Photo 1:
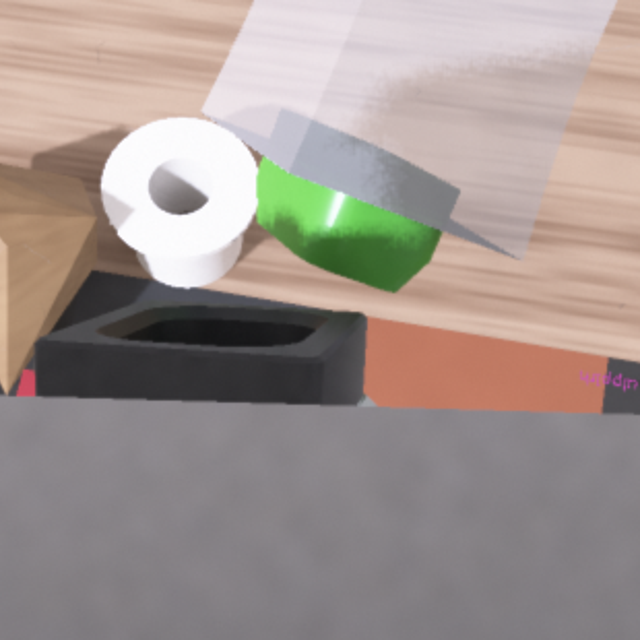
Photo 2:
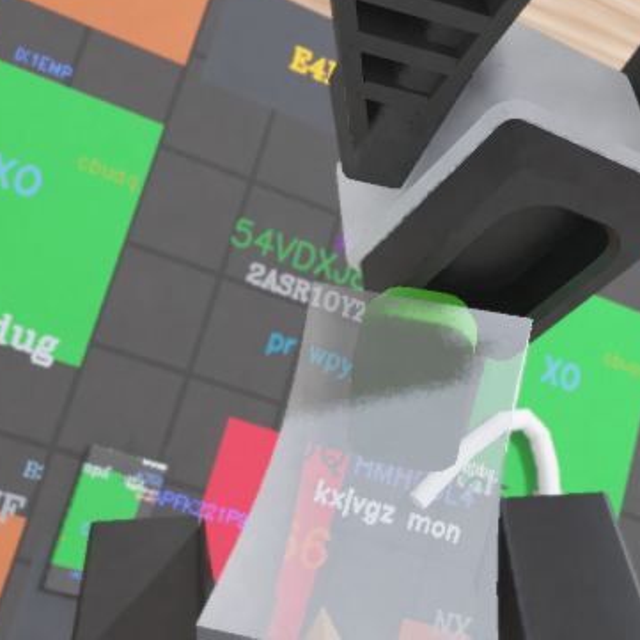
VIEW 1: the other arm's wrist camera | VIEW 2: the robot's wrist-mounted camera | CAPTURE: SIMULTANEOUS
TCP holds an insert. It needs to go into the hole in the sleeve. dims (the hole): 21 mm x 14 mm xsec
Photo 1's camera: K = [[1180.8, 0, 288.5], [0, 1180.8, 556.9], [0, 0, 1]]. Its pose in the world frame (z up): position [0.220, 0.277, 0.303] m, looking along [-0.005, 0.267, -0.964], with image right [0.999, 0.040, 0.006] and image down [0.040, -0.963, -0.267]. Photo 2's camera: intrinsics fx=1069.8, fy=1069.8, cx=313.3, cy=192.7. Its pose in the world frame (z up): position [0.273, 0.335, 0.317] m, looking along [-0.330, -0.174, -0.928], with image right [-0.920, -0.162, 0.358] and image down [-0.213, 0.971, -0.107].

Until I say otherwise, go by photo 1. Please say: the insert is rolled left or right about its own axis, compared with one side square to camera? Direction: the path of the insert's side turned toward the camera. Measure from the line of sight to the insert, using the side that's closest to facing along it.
right
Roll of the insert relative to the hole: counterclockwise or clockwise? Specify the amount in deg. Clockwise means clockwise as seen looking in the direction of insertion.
counterclockwise, 32°
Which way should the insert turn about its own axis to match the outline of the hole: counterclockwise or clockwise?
clockwise
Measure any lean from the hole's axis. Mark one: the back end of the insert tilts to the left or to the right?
right
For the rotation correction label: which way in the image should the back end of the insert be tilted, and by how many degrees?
Left, 19°
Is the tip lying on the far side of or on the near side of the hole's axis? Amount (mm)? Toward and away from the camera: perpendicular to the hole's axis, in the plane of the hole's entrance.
far side, 7.5 mm
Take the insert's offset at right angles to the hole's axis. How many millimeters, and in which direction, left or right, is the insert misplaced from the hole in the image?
8.6 mm, right
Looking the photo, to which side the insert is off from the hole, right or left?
Right
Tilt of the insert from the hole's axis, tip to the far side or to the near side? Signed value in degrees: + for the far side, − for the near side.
+5
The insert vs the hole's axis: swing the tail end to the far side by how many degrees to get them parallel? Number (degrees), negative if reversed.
+5
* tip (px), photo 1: (324, 255)
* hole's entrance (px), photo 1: (218, 324)
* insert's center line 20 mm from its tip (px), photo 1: (420, 16)
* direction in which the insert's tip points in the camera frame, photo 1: [-0.37, 0.85, 0.37]
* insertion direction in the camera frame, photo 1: [-0.04, 0.95, 0.32]
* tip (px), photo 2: (419, 342)
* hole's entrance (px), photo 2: (514, 277)
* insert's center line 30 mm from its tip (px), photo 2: (370, 585)
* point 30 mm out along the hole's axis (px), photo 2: (578, 543)
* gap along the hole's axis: 5.1 mm
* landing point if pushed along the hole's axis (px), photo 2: (413, 304)
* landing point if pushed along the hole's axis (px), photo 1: (322, 316)
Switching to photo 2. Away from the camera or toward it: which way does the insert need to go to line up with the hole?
toward
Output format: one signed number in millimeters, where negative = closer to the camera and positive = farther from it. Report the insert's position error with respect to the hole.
1.4
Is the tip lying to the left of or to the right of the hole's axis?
left
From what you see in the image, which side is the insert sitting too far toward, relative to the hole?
The left
